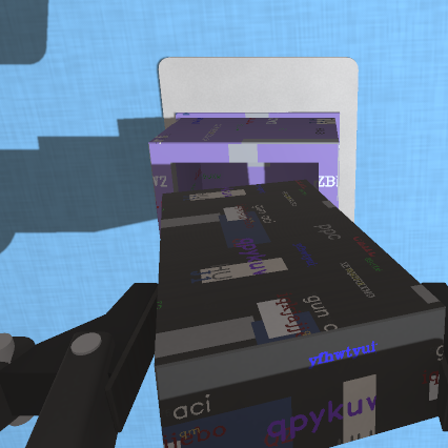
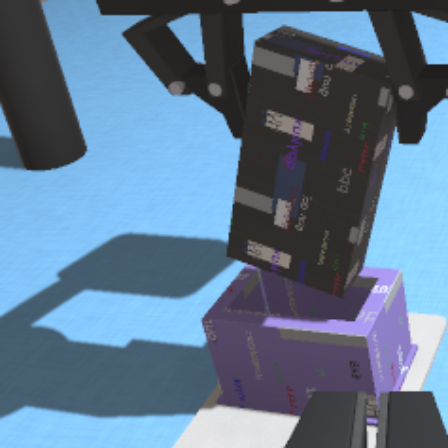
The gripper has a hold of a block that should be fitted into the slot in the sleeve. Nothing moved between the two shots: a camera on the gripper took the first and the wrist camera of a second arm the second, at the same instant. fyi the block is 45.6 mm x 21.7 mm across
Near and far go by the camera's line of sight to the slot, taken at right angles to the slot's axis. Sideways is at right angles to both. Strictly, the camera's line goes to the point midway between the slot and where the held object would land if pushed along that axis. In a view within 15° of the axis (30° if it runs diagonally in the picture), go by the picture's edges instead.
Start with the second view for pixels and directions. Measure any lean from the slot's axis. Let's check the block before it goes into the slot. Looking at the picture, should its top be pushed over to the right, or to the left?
Left
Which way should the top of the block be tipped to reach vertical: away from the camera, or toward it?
away
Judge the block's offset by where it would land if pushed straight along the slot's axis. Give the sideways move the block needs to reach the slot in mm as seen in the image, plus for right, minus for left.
+0.6 mm
